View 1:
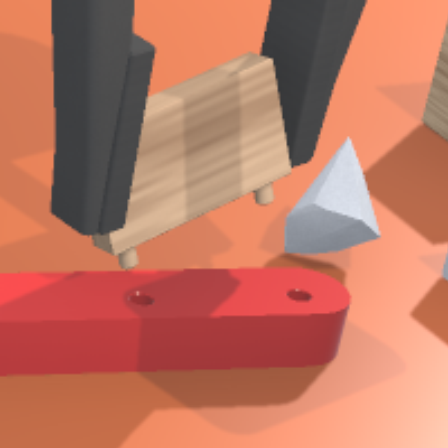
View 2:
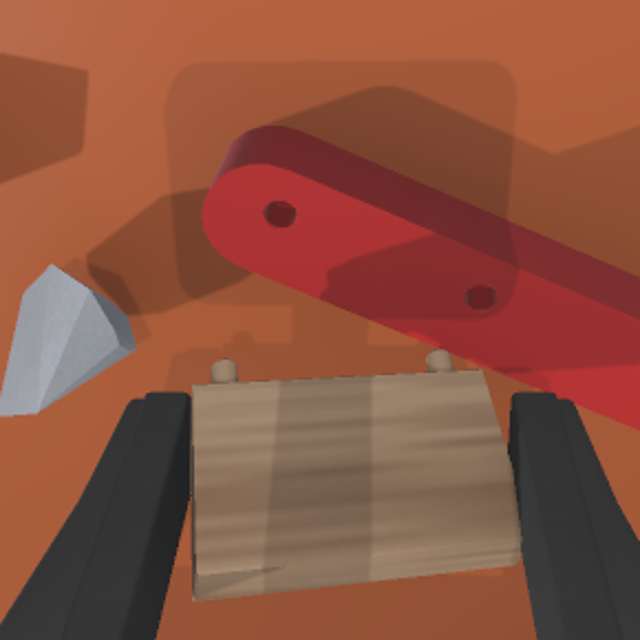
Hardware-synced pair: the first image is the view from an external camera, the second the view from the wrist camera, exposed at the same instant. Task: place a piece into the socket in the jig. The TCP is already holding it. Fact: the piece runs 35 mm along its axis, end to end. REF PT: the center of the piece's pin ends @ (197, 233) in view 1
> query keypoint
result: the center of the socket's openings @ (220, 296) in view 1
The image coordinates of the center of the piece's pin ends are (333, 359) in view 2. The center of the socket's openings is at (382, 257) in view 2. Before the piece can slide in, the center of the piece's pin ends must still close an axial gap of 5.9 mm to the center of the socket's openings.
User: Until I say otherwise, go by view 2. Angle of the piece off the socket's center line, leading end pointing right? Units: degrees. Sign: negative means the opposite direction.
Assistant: -15.3

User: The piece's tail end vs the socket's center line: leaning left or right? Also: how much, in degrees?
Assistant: Right, 15.3 degrees

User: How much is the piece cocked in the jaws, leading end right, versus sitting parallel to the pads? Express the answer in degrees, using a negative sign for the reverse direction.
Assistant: -10.2

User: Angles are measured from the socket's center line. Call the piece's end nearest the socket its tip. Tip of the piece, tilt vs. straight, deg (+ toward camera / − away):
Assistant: 13.3°

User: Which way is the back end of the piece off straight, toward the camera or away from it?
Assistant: Away from the camera, by 13.3°.

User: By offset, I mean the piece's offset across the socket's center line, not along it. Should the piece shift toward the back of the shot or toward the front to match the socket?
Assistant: Toward the front

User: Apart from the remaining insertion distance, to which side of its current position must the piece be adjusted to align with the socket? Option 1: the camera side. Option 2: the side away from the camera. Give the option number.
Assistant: 1

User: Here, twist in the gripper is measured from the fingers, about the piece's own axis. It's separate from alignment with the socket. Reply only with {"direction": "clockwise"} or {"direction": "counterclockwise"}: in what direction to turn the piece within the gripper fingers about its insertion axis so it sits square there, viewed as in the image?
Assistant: {"direction": "counterclockwise"}

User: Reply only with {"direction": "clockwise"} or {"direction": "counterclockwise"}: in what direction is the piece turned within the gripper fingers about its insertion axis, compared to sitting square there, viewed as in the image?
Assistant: {"direction": "clockwise"}

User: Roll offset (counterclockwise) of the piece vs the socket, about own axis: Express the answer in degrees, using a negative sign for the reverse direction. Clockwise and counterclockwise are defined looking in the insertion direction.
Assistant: 14.7

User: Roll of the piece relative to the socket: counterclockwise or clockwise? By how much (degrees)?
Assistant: Counterclockwise, 14.7 degrees
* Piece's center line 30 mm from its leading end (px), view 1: (174, 114)
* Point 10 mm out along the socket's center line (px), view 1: (229, 257)
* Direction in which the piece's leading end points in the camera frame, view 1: [0.26, 0.83, 0.50]
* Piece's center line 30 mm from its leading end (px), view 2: (362, 536)
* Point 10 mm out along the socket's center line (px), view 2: (378, 295)
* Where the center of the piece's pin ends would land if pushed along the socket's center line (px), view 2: (337, 336)
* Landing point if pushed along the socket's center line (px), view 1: (193, 256)

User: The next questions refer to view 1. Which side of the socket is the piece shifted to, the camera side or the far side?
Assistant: The far side, 17 mm.

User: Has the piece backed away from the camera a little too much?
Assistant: Yes
